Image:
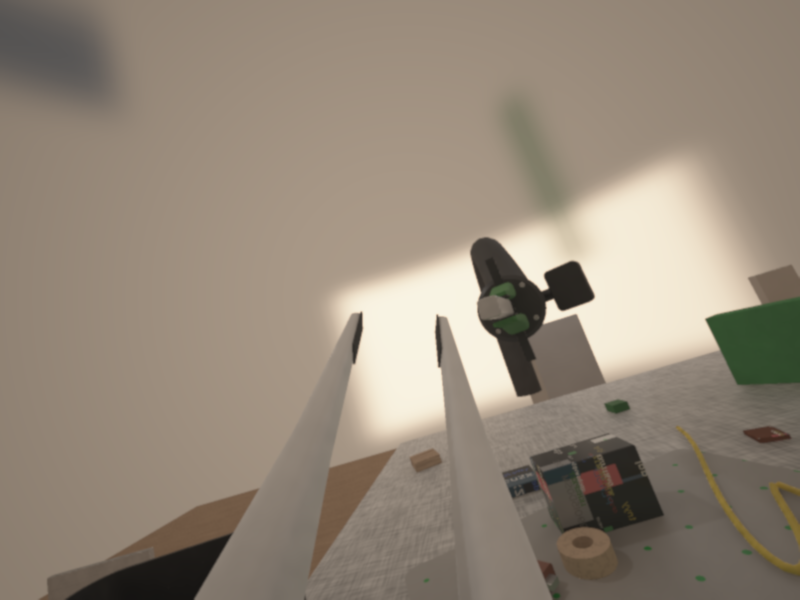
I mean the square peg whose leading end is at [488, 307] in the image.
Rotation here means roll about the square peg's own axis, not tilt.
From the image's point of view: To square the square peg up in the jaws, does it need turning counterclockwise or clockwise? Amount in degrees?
Counterclockwise, 4.4°
